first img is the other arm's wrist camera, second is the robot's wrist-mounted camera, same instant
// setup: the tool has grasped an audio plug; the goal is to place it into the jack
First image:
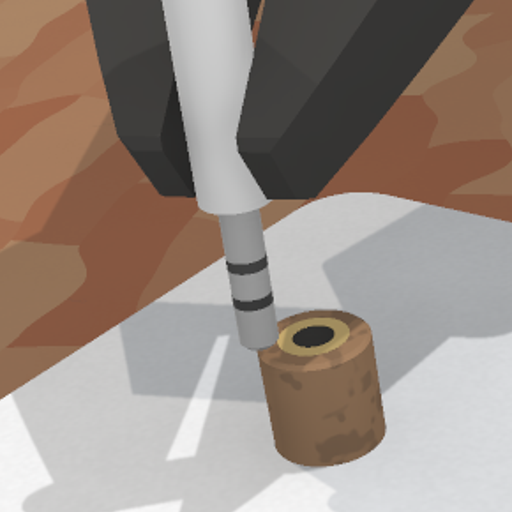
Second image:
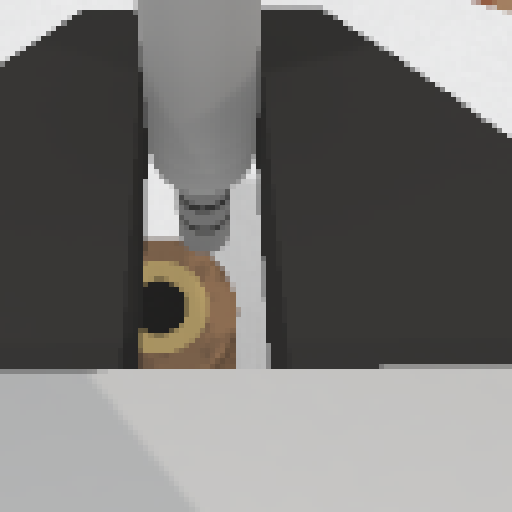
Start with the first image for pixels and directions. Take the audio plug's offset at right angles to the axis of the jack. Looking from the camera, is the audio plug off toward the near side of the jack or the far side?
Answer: Near side
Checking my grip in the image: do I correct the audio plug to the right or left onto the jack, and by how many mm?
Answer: Right, 4.8 mm
